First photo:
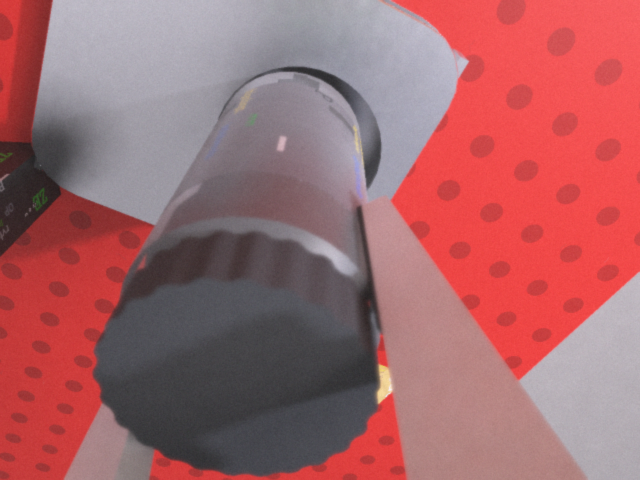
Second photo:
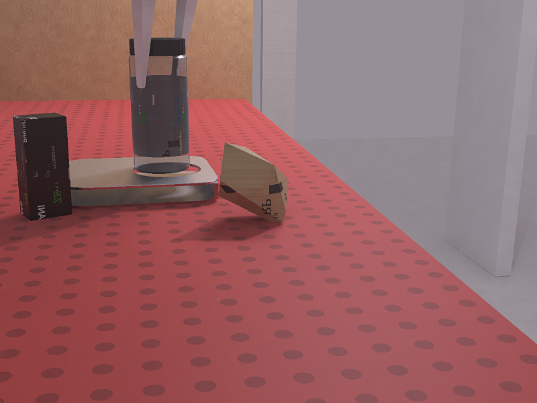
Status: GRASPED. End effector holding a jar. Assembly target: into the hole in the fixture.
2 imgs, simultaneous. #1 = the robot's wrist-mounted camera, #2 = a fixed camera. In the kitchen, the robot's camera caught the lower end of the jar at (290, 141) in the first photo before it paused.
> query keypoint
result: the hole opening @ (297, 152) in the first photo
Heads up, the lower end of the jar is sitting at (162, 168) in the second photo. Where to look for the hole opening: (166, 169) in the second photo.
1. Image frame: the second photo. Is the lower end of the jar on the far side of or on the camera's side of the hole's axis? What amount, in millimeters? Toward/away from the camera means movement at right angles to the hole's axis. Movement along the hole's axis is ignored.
2 mm to the far side
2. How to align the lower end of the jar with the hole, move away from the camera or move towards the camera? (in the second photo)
towards
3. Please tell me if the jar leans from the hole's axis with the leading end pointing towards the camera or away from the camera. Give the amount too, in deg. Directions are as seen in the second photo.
0°
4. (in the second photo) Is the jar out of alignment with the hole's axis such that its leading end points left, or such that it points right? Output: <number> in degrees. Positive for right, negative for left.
1
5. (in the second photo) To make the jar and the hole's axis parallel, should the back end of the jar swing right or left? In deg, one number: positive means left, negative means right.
-1
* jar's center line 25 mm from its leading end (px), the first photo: (283, 173)
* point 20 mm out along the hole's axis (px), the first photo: (294, 178)
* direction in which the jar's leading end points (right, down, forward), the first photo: [0.03, -0.53, 0.84]
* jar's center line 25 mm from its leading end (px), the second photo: (161, 138)
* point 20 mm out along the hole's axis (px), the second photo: (166, 145)
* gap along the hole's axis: 0 mm
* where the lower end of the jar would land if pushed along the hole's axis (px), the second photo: (162, 168)
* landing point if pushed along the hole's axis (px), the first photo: (290, 141)
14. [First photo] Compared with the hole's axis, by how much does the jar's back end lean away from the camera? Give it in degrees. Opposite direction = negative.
-1
